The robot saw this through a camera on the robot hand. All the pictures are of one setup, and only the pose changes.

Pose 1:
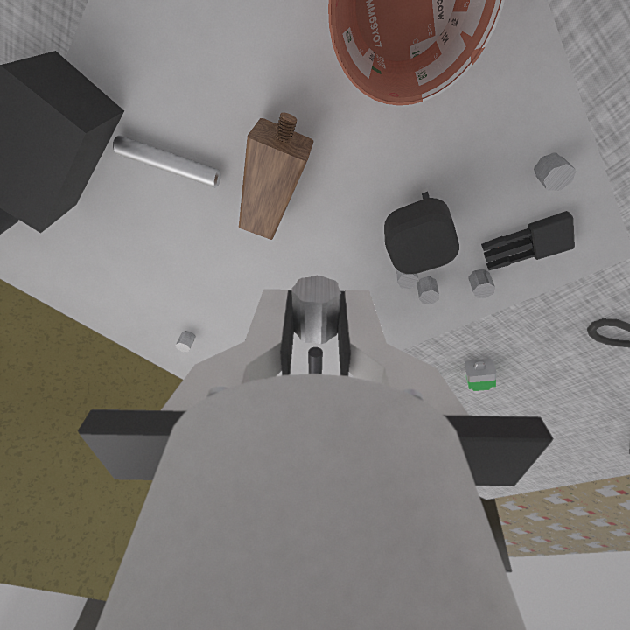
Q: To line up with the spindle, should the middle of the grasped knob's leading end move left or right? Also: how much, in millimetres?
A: 0.0 mm

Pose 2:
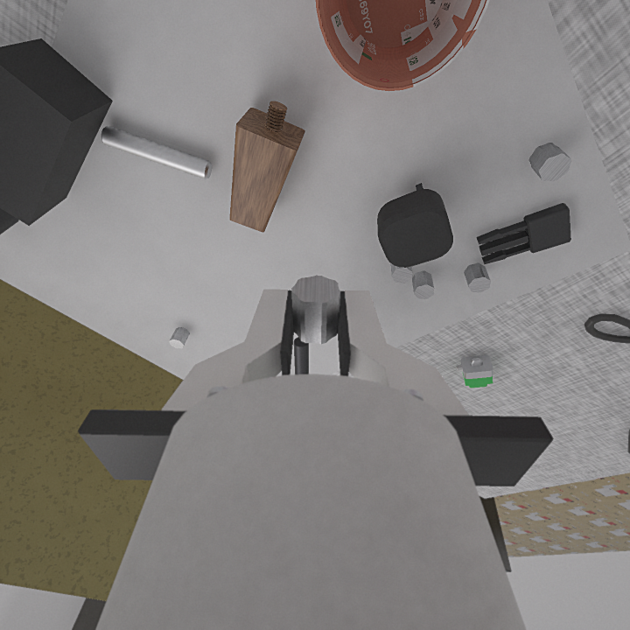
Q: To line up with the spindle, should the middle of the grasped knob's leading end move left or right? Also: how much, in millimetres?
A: 5.2 mm left

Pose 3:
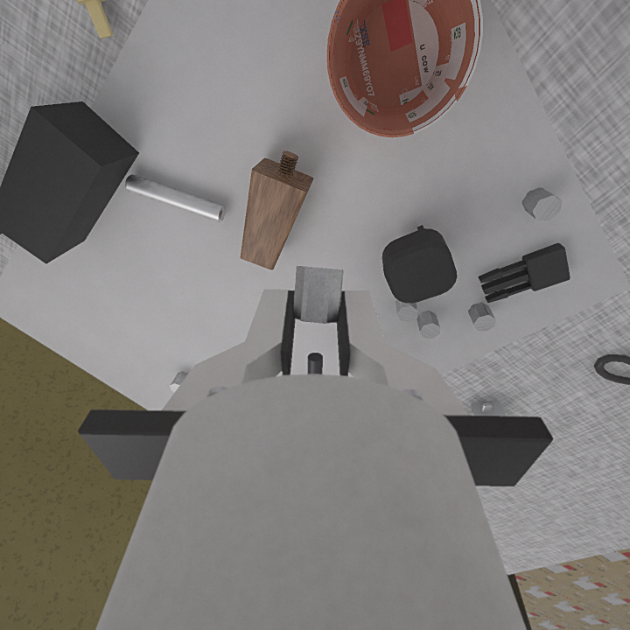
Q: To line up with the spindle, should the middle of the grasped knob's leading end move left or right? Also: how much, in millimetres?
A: 0.0 mm

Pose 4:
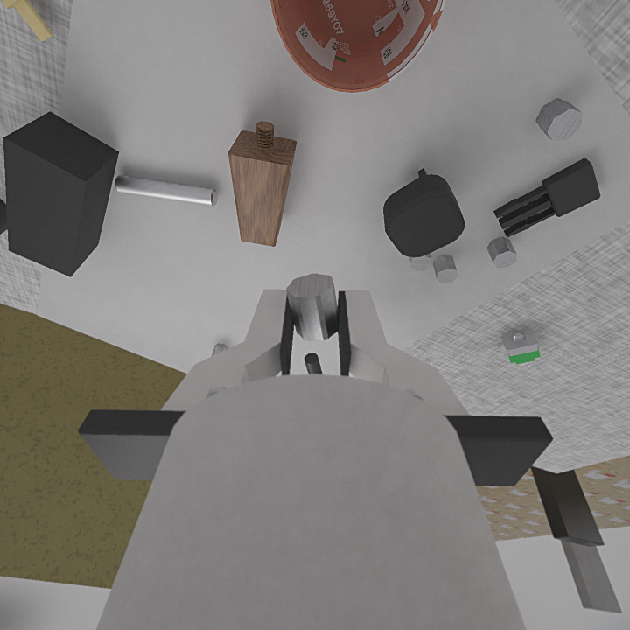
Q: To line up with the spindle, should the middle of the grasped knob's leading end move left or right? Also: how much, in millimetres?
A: 5.4 mm left

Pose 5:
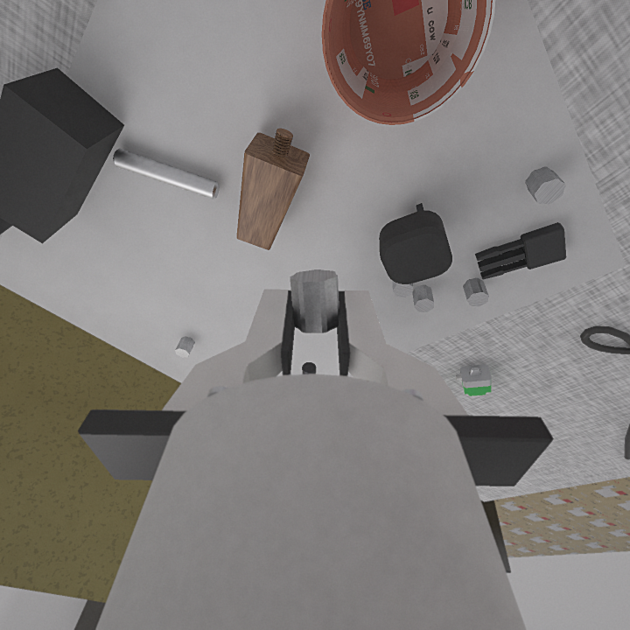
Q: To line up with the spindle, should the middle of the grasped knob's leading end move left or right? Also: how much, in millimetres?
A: 2.8 mm left

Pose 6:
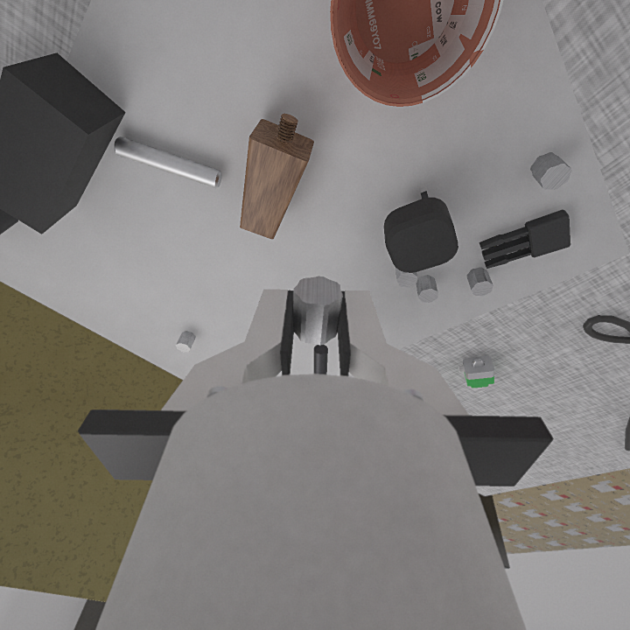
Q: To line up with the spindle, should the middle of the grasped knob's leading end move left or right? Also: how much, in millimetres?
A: 2.2 mm right

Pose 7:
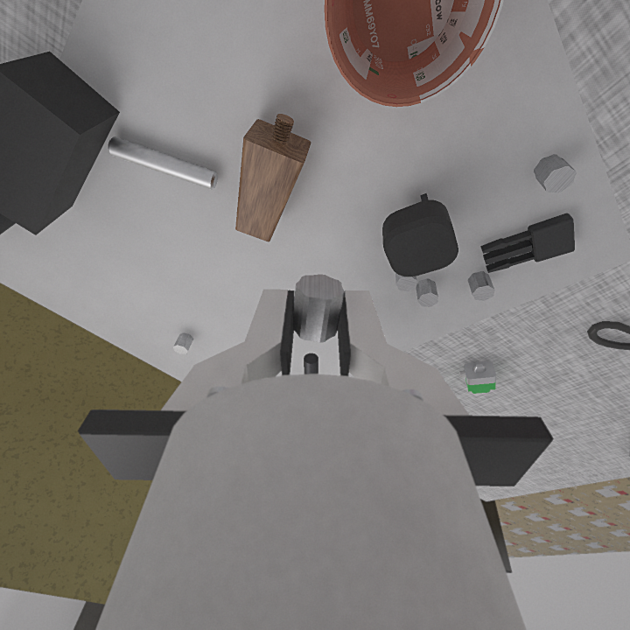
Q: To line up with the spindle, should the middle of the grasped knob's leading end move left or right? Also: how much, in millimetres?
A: 1.1 mm left

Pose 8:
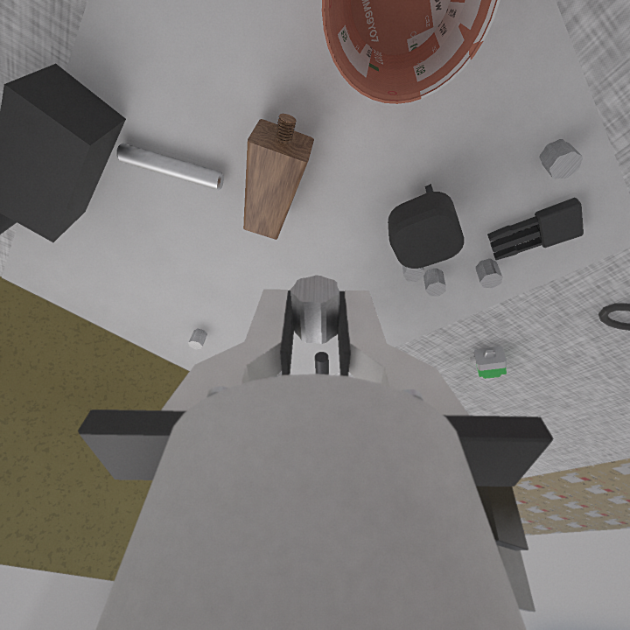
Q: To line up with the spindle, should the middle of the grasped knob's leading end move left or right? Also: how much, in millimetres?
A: 1.4 mm right
